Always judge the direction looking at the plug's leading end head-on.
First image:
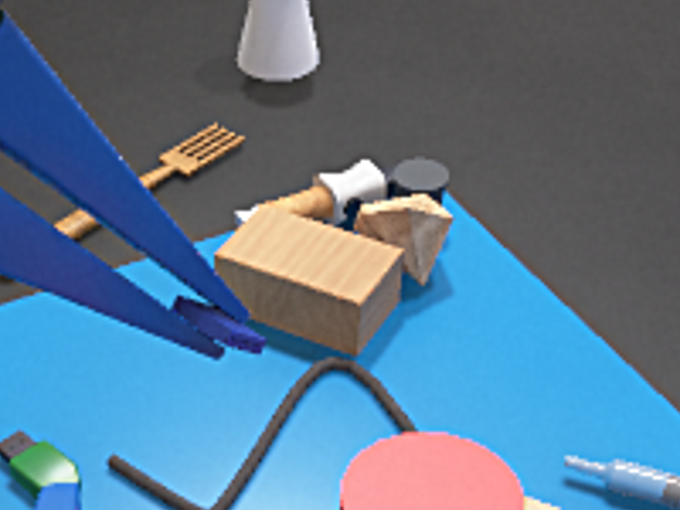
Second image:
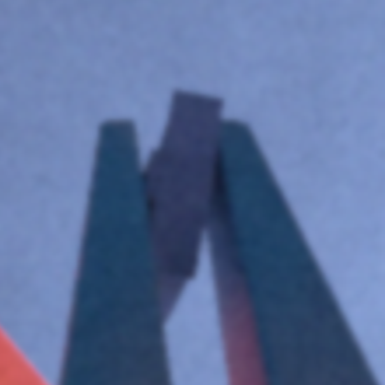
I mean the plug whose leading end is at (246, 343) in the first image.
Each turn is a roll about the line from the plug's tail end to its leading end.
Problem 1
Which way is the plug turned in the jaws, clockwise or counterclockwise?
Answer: Counterclockwise
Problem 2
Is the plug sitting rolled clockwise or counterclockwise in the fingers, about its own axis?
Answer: Counterclockwise
